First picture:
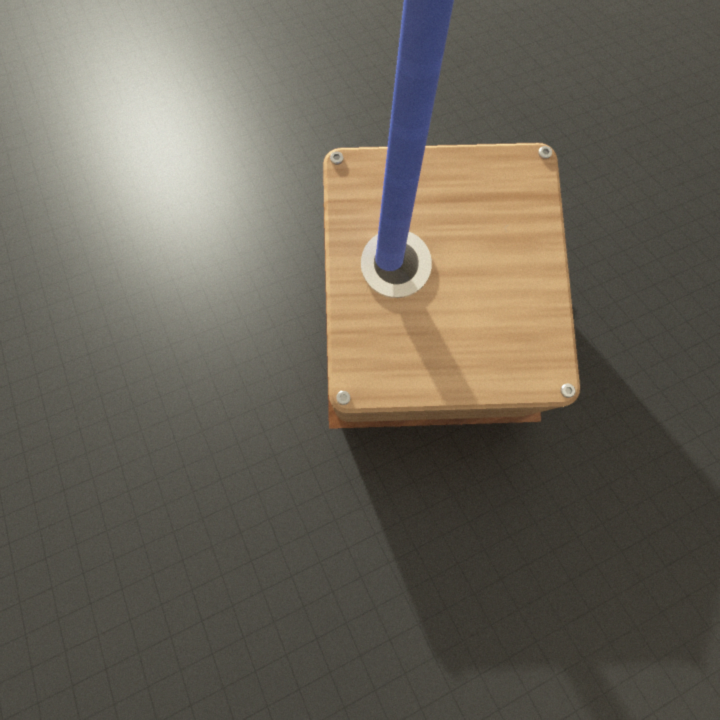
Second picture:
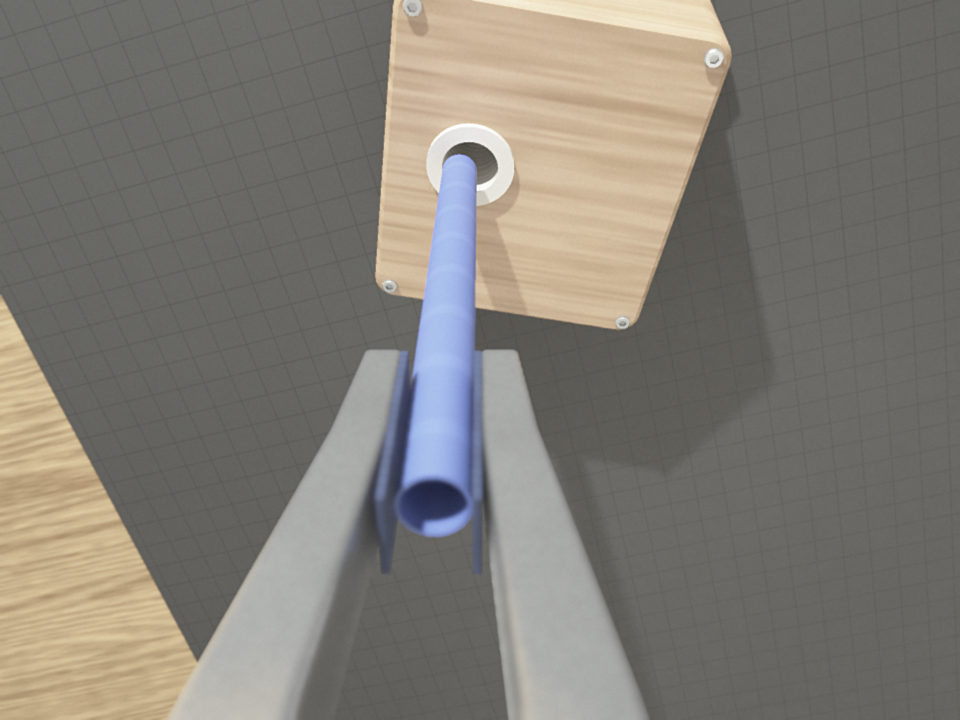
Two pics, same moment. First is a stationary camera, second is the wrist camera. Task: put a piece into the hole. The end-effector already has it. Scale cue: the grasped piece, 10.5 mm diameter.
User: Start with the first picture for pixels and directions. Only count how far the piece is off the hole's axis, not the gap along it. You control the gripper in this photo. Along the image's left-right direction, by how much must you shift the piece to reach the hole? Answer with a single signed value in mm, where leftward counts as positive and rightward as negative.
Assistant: -2.9 mm
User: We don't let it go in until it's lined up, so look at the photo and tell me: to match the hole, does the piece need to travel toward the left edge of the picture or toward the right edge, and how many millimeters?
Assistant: Toward the right edge, 2.9 mm
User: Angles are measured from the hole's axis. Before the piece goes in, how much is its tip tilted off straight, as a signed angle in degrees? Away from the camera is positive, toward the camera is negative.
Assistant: -13.3°
